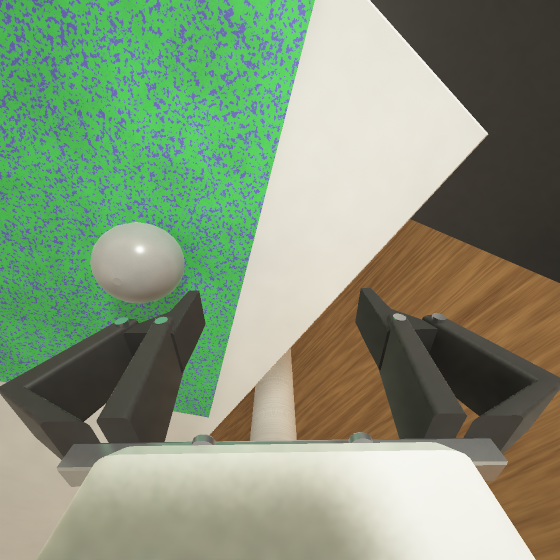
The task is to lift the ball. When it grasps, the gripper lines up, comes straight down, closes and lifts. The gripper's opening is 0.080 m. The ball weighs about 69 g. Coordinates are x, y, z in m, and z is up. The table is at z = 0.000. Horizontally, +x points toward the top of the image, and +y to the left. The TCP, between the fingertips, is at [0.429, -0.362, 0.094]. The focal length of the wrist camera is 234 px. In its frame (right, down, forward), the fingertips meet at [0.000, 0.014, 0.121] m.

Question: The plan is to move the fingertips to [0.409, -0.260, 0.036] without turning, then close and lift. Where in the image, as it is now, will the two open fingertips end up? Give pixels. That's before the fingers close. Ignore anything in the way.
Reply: [95, 287] and [198, 286]

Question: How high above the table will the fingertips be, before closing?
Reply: 0.036 m

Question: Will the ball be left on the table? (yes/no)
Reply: no

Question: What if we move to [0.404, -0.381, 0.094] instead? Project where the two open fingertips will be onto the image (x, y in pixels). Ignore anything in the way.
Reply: [242, 344] and [384, 342]

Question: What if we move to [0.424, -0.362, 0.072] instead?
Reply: [214, 294] and [345, 292]
